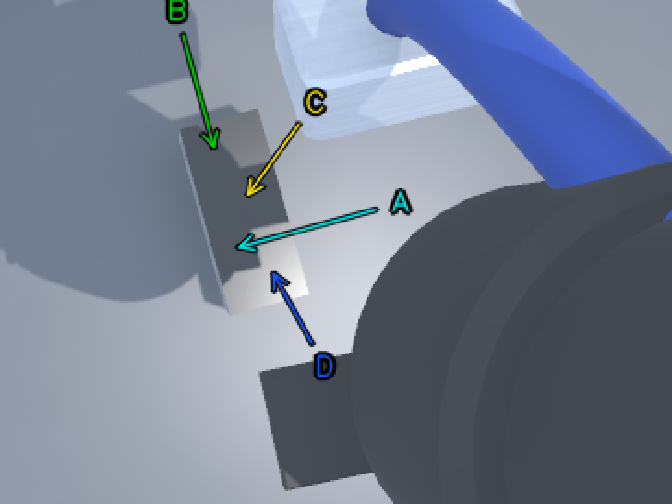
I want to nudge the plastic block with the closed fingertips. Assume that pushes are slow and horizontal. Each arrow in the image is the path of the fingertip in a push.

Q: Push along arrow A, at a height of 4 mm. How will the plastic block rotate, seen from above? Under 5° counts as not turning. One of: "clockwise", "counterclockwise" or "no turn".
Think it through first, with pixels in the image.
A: The push goes from (376, 209) to (239, 247).
In the image, it goes mostly left.
The center of mass is at (240, 212).
The push's line passes below the center of mass.
Pushing left, below the center of mass, turns it clockwise.
Answer: clockwise
